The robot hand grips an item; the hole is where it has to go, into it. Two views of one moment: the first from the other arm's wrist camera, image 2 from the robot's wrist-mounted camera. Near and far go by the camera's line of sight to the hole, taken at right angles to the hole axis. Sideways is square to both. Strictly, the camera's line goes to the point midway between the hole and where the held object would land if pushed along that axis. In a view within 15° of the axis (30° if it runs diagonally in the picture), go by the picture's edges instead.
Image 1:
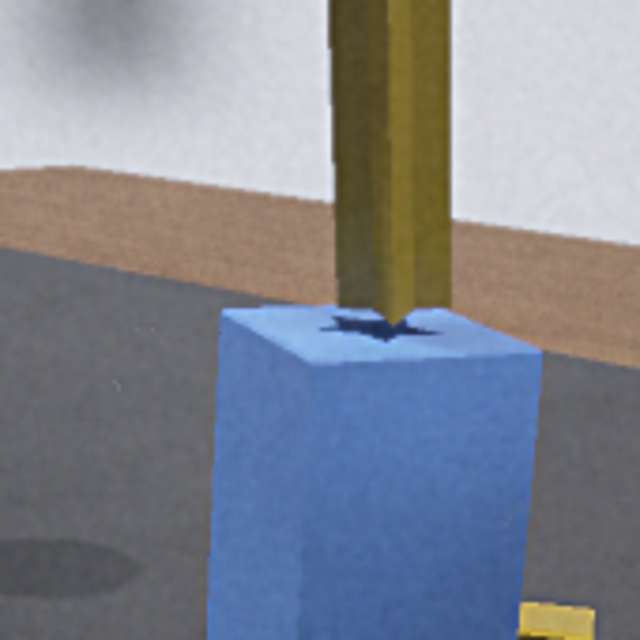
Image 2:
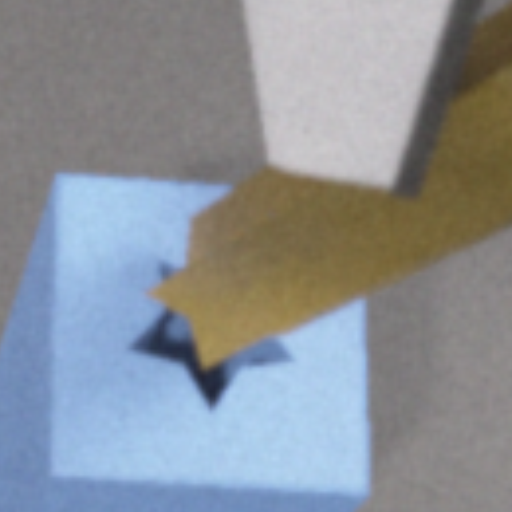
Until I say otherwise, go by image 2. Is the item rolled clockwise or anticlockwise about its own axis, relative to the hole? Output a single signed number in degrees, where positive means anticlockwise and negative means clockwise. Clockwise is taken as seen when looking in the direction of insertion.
-10

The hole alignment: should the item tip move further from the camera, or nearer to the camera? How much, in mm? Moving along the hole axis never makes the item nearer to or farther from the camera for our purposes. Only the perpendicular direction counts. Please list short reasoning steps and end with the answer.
Image 2: bottom at [219, 291], hole at [211, 329]
Image 1: bottom at [394, 300], hole at [375, 327]
Let g be the gap along the axis, d the offset away from image 2's camera, and s the offset to the right in image 2
s ≈ -0.7 mm
In image 2 it looks 2.6 mm out along the axis: 0.43 g + 0.9 d = 2.6
In image 1 it looks 2.7 mm out along the axis: 0.98 g - 0.2 s = 2.7
Solving: g = 2.6 mm, d = 1.6 mm
Final answer: nearer, 1.6 mm

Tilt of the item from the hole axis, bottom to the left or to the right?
left

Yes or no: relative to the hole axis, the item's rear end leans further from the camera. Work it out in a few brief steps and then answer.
Bottom at [219, 291]
30 mm back along its center line: [409, 184]
If it were straight, that would be at [327, 91]
The difference has a component of 36.0 px nearer to the camera
At about 14.92 px/mm, that's 36.0 / 14.92 = 2.4 mm
Its rear end leans asin(2.4 / 30) = 5° that way, so its bottom points further from the camera
Final answer: no
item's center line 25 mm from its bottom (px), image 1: [390, 43]
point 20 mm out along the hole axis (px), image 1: [389, 117]
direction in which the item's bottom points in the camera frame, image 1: [0.04, 0.90, 0.43]
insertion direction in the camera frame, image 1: [-0.05, 0.98, 0.22]
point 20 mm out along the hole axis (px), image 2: [276, 210]
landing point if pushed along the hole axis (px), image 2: [212, 306]
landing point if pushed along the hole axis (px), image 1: [392, 327]

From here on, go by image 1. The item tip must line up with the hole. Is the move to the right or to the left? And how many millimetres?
left, 1.6 mm

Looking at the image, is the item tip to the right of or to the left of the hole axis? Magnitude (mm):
right, 1.6 mm
